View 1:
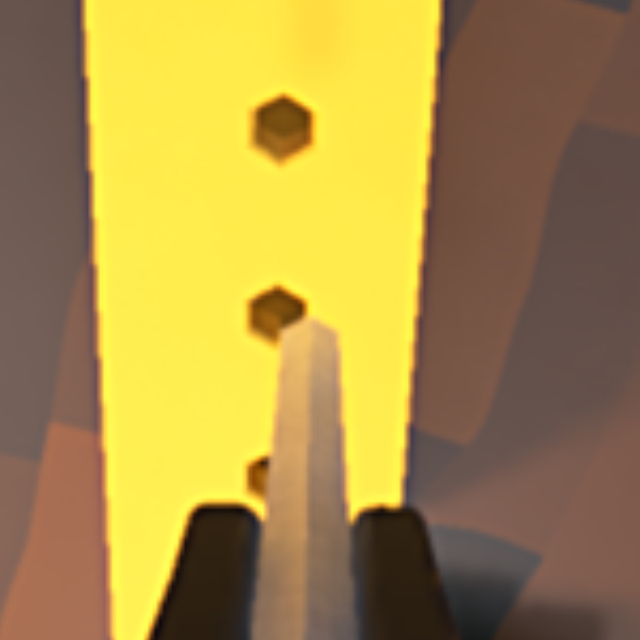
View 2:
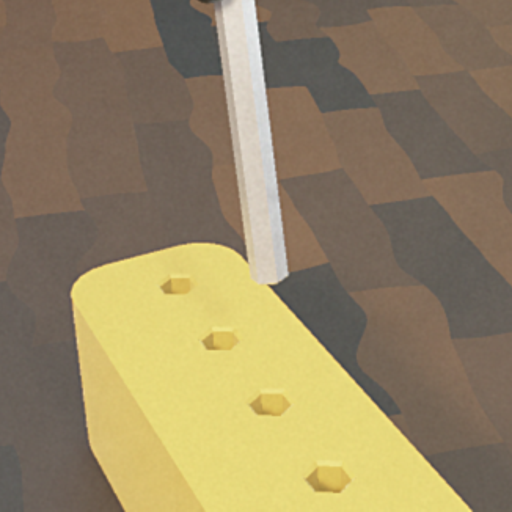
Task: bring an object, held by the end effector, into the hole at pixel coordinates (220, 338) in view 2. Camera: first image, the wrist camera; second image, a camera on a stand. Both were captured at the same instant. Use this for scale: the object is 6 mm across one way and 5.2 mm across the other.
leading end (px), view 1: [310, 346]
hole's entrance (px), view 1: [283, 128]
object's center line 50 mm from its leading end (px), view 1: [305, 570]
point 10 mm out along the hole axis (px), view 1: [280, 161]
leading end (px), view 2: [269, 278]
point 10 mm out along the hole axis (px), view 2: [217, 288]
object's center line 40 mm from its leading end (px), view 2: [237, 29]
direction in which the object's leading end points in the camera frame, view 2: [0.11, 0.95, 0.27]
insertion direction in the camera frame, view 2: [0.03, 0.90, 0.43]
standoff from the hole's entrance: 1.88 cm
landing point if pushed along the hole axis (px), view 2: [273, 377]
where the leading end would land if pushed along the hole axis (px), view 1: [311, 266]

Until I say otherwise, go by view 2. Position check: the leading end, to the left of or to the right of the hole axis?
right

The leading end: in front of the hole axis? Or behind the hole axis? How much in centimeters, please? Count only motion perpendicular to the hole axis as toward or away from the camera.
in front, 1.19 cm

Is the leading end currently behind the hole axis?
no

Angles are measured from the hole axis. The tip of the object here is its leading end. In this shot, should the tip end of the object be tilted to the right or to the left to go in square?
It should be tilted to the left.

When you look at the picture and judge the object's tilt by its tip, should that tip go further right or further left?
The tip should go further left.

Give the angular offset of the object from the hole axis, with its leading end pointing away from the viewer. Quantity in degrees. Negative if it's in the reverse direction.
-10

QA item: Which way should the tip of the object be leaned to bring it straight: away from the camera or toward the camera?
The tip should be leaned 10° away from the camera.

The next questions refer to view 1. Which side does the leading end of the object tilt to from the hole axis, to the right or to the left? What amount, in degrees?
0°

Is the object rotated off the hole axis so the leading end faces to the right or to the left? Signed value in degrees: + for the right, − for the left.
0
